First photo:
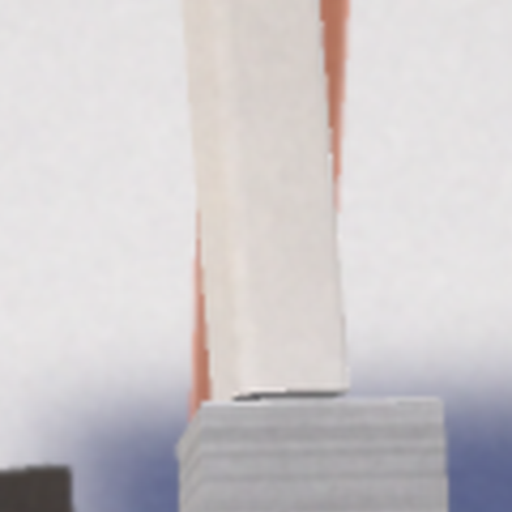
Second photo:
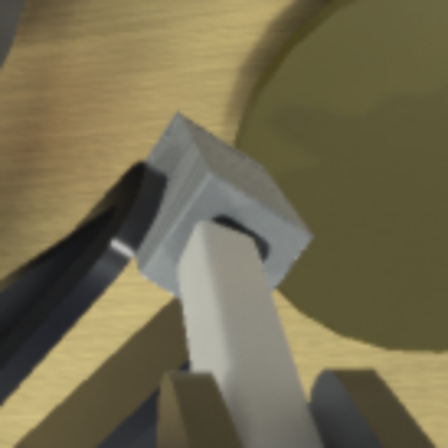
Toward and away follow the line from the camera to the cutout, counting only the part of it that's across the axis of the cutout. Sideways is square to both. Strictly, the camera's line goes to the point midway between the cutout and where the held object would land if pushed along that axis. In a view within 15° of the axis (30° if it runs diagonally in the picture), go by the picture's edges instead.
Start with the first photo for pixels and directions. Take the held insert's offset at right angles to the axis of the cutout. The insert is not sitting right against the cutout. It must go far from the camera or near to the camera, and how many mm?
Far from the camera, by 0.9 mm.
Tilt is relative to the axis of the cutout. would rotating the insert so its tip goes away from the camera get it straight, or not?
no
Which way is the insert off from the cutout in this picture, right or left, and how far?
Left, 1.6 mm
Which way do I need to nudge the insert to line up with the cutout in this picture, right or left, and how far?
Right, 1.6 mm
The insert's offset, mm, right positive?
-1.6 mm
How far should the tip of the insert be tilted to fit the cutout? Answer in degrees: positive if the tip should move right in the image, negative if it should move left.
-2°
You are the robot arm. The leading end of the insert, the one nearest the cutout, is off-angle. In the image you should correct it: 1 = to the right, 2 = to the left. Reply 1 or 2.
2
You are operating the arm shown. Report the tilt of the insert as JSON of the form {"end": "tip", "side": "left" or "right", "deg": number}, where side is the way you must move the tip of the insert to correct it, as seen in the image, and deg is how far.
{"end": "tip", "side": "left", "deg": 2}
